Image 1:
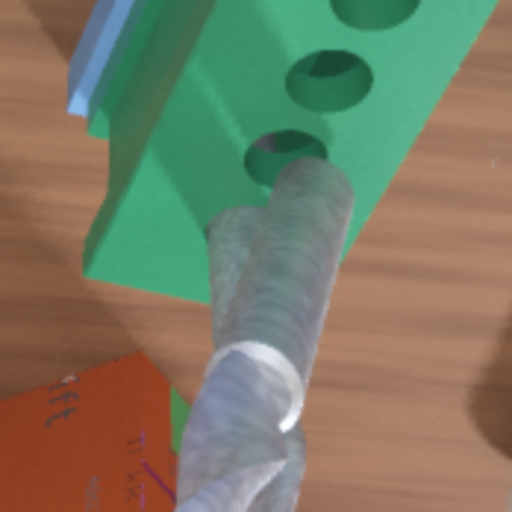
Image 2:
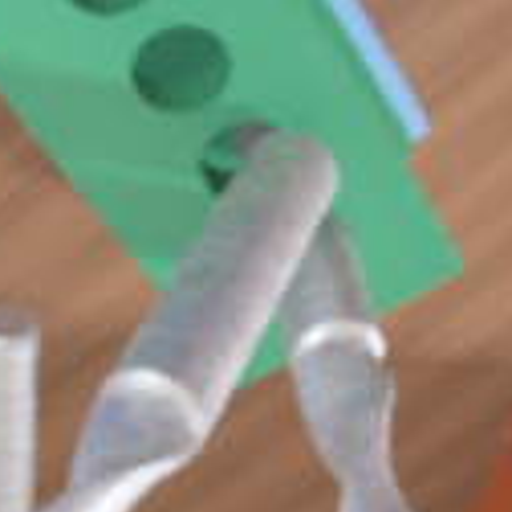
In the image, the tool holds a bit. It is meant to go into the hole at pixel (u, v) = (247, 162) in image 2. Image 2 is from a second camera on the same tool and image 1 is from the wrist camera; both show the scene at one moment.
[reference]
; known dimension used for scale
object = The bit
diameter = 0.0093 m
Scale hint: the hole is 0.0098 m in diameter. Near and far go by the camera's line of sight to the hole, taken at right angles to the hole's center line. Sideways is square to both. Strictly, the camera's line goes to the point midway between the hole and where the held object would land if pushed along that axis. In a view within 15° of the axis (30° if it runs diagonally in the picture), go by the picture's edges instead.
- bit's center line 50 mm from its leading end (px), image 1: [231, 458]

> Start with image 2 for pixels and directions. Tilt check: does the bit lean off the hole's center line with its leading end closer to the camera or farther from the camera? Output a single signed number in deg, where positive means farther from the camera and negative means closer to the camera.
+11

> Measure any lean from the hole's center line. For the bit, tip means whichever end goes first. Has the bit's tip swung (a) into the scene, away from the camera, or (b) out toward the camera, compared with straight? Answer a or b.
a
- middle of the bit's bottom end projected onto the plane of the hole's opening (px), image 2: [292, 155]
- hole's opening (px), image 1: [286, 160]
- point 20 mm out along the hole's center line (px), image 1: [302, 310]
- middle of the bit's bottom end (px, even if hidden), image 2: [295, 166]
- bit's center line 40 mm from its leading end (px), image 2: [150, 418]
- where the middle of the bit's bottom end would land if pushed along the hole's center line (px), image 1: [313, 179]
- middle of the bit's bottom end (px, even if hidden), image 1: [315, 192]

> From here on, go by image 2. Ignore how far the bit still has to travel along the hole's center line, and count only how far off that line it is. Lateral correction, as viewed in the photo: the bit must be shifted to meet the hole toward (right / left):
Left

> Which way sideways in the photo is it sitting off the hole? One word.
right

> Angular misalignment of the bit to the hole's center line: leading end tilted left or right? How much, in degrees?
right, 25°

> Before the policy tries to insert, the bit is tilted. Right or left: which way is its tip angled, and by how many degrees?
Right, 25 degrees
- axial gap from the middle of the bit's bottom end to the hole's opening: 1.8 mm
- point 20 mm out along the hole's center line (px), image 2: [280, 290]
